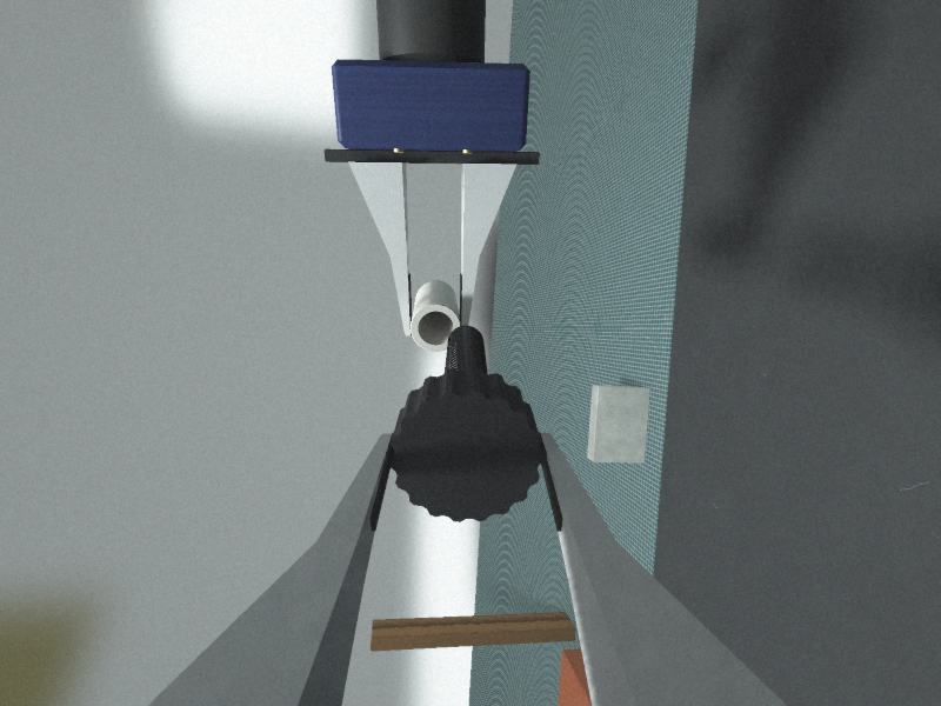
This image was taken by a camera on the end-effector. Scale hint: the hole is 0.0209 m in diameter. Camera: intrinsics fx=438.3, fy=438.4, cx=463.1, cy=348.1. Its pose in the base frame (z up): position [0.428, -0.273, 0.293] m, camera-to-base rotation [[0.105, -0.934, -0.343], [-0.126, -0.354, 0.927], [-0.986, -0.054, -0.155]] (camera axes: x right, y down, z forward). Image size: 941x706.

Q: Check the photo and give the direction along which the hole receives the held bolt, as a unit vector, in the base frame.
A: [0.00, 1.00, -0.07]
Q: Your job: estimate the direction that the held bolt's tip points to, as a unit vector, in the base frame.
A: [0.01, 0.99, -0.13]
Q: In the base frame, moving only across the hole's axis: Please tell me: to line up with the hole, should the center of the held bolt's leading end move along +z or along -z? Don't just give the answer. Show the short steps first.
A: Move right ≈ -16.2 mm, along [0.18, -0.07, -0.98]
Move to the far side ≈ -2.1 mm, along [-0.98, -0.01, -0.17]
z: -16.2 × -0.98 + -2.1 × -0.17 = 16.2 mm
=> +z
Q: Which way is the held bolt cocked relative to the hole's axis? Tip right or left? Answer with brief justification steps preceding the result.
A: Tip at (465, 341)
50 mm back along its center line: (465, 380)
If it were straight, that would be at (472, 380)
The difference has a component of 6.7 px left
At about 2.28 px/mm, that's 6.7 / 2.28 = 2.9 mm
Its tail end leans asin(2.9 / 50) = 3° that way, so its tip points right
=> right
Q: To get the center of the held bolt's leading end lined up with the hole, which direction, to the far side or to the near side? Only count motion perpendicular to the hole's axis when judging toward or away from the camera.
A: near side
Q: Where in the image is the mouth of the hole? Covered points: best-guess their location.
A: (435, 328)
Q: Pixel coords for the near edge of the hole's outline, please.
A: (434, 311)
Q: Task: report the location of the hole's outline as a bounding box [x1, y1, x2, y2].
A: [418, 311, 453, 345]
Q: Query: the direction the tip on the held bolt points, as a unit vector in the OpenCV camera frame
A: [0.00, -0.35, 0.94]
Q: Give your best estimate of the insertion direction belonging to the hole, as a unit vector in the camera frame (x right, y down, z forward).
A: [-0.06, -0.35, 0.94]
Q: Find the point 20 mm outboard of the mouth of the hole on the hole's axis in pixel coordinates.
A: (435, 339)
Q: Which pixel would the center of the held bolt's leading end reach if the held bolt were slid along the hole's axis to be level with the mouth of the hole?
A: (463, 329)
